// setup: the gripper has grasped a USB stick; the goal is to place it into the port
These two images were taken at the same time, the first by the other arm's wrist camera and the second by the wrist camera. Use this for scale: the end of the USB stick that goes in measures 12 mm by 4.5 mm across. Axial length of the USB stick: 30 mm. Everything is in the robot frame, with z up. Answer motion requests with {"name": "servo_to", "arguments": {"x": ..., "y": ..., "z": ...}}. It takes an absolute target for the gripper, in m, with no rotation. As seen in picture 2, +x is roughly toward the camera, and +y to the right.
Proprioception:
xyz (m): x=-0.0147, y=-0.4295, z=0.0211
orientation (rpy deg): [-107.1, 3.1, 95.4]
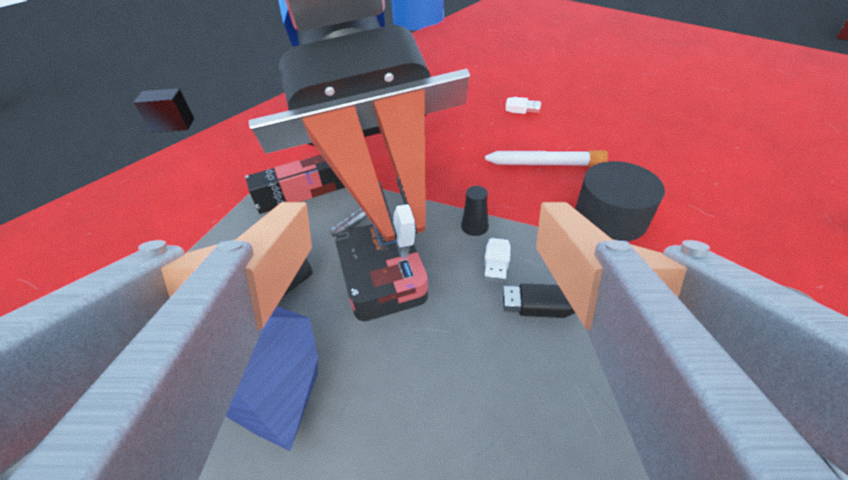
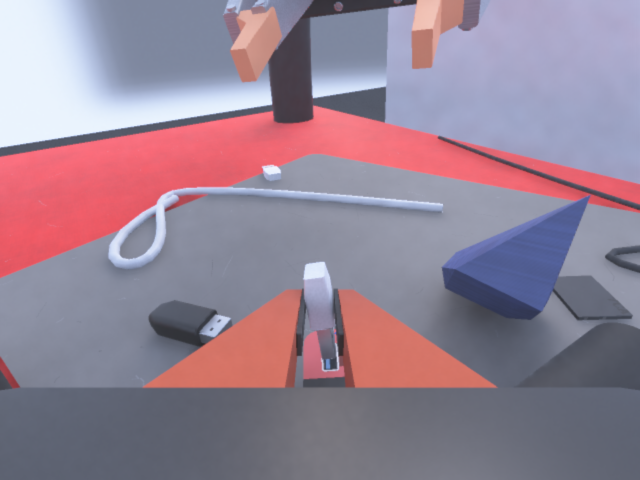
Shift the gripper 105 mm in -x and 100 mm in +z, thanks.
{"name": "servo_to", "arguments": {"x": -0.1197, "y": -0.4295, "z": 0.1211}}

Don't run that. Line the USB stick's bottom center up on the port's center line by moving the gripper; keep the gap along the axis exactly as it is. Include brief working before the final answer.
Now at x=-0.0147, y=-0.4295, z=0.0211
Move by x=-0.0060, y=-0.0005, z=0.0000
x: -0.0147 - 0.0060 = -0.0207
y: -0.4295 - 0.0005 = -0.4300
z: 0.0211 + 0.0000 = 0.0211
Answer: {"name": "servo_to", "arguments": {"x": -0.0207, "y": -0.4300, "z": 0.0211}}
